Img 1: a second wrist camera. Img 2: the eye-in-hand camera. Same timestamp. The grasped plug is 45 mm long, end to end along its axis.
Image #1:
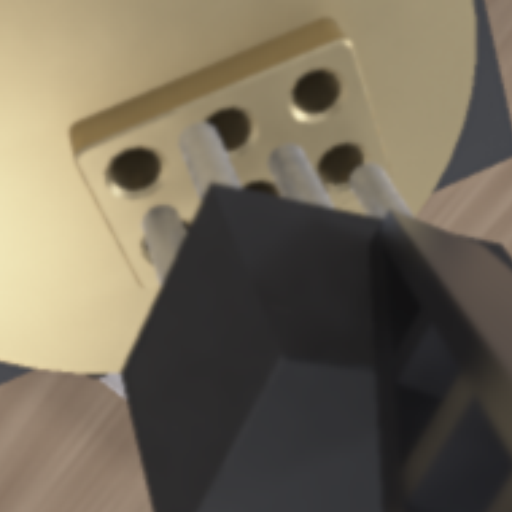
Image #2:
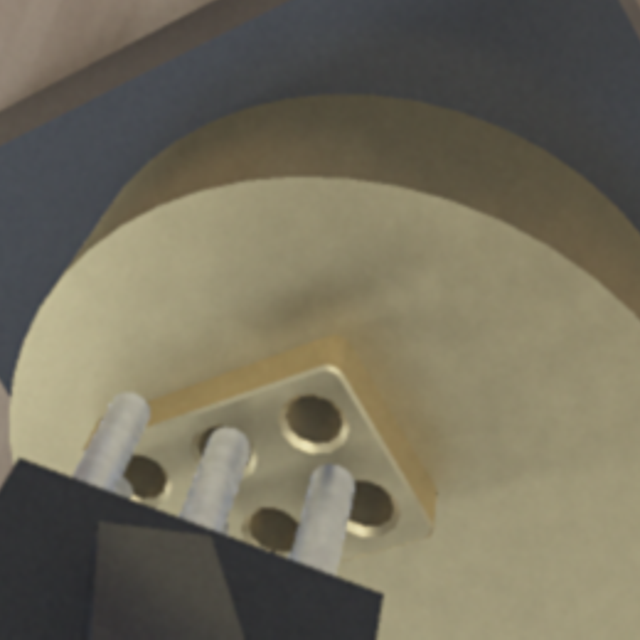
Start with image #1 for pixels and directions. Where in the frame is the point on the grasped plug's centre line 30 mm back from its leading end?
(346, 366)
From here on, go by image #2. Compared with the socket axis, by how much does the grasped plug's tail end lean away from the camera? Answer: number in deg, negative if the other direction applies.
0
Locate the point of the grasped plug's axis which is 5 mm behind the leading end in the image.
(209, 514)
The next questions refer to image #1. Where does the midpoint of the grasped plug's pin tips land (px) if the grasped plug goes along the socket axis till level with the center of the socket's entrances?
(261, 187)
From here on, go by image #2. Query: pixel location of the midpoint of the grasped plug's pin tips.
(219, 485)
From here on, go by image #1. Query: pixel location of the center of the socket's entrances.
(243, 170)
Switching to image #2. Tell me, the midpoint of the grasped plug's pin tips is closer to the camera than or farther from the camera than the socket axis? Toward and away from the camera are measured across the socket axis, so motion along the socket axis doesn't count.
closer
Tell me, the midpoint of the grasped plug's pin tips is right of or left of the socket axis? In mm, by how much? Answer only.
left, 3.5 mm
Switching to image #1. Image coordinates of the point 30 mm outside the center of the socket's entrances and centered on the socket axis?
(315, 330)
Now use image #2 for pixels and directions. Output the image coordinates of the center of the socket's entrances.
(248, 494)
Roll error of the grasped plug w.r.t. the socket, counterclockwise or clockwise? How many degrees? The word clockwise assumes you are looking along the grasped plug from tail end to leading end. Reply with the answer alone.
clockwise, 42 deg
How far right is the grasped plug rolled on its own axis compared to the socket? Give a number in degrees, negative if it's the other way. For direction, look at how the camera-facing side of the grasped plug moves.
42
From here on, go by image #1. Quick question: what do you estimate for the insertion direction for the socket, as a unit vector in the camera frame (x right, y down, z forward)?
[-0.30, -0.48, 0.83]
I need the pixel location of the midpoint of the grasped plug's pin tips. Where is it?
(266, 199)
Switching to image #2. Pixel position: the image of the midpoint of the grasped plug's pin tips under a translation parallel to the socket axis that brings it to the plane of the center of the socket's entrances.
(224, 472)
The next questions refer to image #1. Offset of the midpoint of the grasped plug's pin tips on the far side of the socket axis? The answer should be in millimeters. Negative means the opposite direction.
3.7
